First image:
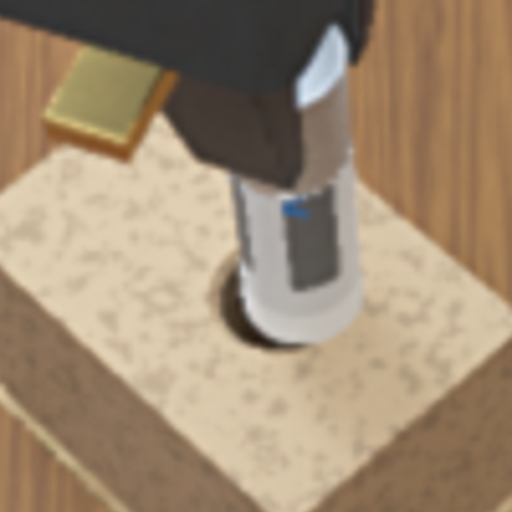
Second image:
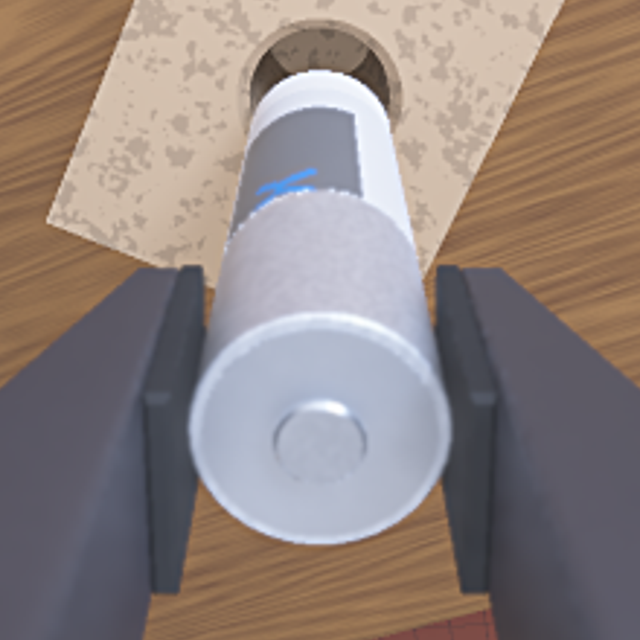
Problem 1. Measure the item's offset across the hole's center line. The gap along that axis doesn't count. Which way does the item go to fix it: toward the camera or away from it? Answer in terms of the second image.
Toward the camera, 5.1 mm.
